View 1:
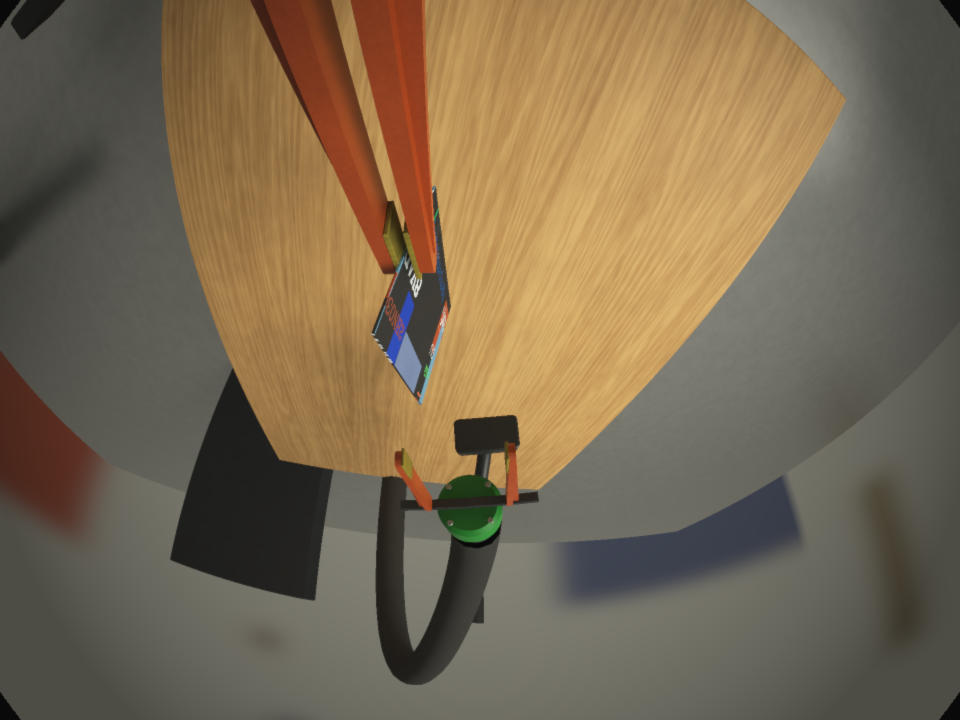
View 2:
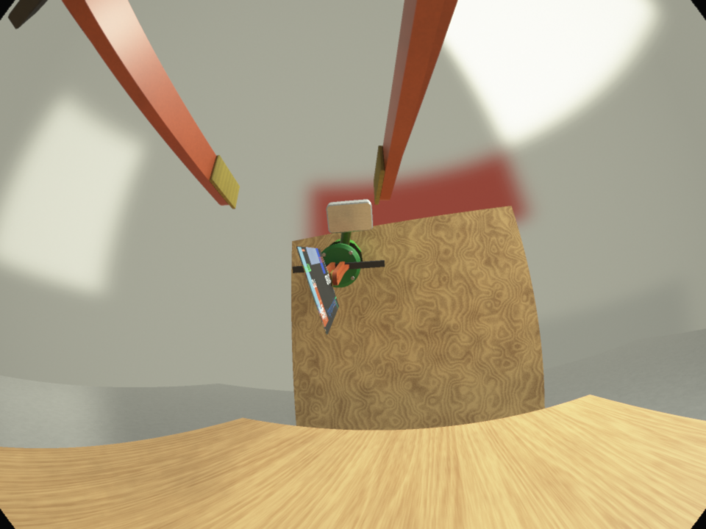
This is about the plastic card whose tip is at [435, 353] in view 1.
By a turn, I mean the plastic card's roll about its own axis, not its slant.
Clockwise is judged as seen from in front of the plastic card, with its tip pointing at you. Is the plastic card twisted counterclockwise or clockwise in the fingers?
counterclockwise
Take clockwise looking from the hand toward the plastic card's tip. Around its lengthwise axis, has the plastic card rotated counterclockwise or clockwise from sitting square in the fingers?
clockwise
